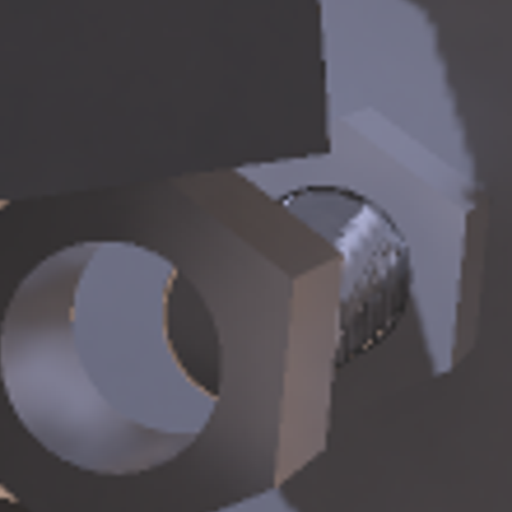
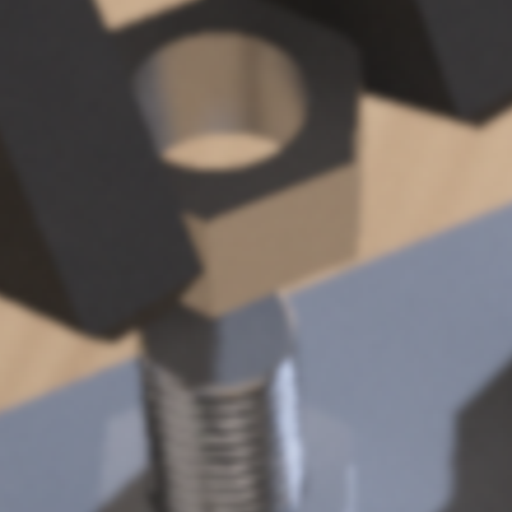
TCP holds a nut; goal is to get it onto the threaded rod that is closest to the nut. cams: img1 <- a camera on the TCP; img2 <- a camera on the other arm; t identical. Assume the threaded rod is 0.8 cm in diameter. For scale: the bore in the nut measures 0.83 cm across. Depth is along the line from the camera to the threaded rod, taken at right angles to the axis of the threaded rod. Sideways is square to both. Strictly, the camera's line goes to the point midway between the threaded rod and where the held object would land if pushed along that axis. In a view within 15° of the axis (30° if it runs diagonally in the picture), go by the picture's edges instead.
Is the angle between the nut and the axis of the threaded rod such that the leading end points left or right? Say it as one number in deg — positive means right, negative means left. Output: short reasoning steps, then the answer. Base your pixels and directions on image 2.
Leading end at [225, 199]
10 mm back along its center line: [213, 50]
If it were straight, that would be at [217, 54]
The difference has a component of 4.1 px left
At about 22.53 px/mm, that's 4.1 / 22.53 = 0.2 mm
Its rear end leans asin(0.2 / 10) = 1° that way, so its leading end points right
=> +1
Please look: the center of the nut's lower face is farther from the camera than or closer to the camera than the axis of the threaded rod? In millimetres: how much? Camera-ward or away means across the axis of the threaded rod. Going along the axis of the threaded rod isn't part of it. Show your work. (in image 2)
Image 2: leading end at [225, 199], threaded rod at [216, 327]
Image 1: leading end at [174, 325], threaded rod at [248, 318]
Let g be the gap along the axis, d the offset away from image 2's camera, and s the offset to the right in image 2
s ≈ 0.7 mm
In image 2 it looks 6.0 mm out along the axis: 0.61 g + 0.79 d = 6.0
In image 1 it looks -1.2 mm across the axis (down is positive): -0.88 d - 0.48 s = -1.2
Solving: g = 8.6 mm, d = 1.0 mm
=> 1.0 mm farther
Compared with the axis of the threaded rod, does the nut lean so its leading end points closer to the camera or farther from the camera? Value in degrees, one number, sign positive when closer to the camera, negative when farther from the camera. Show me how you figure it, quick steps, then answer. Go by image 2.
If it were straight, the nut would be seen about 40° from end-on
It's seen about 42° from end-on
Its rear end leans 42 - 40 = 2° farther from the camera, so its leading end points closer to the camera
=> +2
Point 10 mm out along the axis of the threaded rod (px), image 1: [175, 362]
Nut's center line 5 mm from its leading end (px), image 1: [127, 348]
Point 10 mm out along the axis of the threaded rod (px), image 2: [209, 195]
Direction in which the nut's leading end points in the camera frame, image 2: [-0.01, 0.63, 0.78]
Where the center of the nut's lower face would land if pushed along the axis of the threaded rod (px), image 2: [230, 310]
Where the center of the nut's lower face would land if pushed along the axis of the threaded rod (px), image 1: [236, 291]
